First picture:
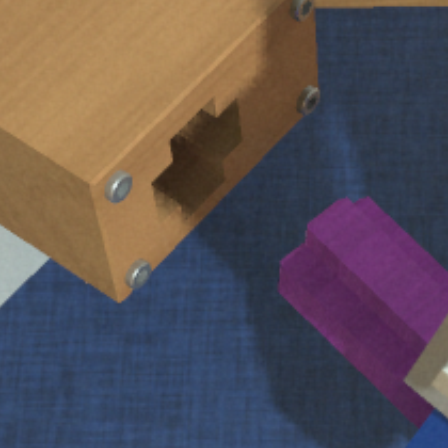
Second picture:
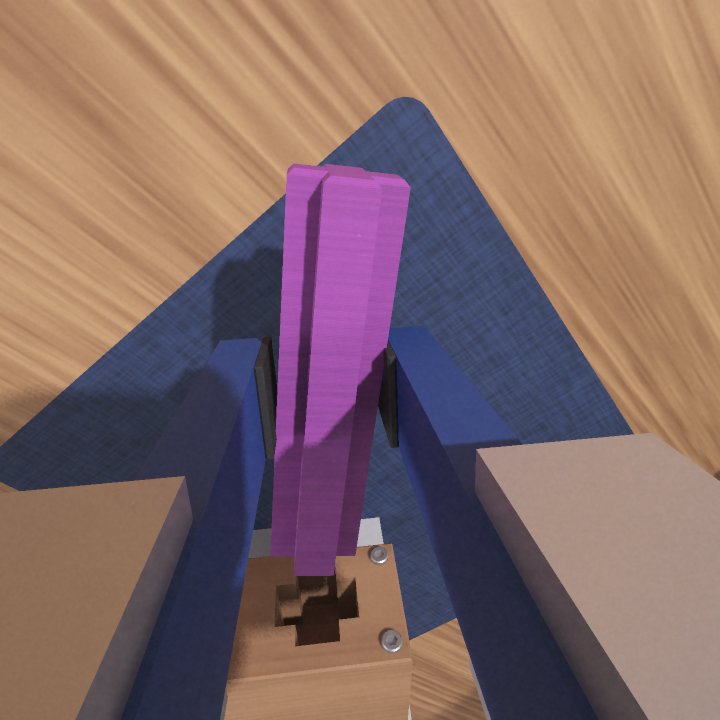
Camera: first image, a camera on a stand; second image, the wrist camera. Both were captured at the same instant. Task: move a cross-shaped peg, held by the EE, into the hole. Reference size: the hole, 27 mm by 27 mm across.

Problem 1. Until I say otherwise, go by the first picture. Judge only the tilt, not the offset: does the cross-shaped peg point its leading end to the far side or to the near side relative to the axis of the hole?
near side
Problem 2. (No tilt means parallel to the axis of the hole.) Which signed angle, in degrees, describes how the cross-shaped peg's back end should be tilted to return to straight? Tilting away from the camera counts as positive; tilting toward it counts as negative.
-3°
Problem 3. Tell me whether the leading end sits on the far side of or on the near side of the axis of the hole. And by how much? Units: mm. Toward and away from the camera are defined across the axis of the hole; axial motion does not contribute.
near side, 1.4 mm
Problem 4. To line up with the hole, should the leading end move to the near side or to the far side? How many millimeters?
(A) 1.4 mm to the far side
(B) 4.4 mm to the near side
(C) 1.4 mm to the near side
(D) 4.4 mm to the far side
A
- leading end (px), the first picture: (318, 240)
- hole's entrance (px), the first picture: (198, 161)
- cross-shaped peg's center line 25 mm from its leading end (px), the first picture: (406, 324)
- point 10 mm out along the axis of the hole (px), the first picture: (236, 184)
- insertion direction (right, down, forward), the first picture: [-0.80, -0.53, 0.29]
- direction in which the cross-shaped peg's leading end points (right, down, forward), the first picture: [-0.69, -0.69, 0.21]
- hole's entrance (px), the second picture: (316, 601)
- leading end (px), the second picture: (312, 544)
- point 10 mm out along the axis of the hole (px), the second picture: (314, 584)
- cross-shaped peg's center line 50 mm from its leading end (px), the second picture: (326, 395)
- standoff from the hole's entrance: 32.3 mm
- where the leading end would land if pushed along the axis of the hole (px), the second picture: (320, 603)
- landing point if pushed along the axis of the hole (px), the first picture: (193, 162)
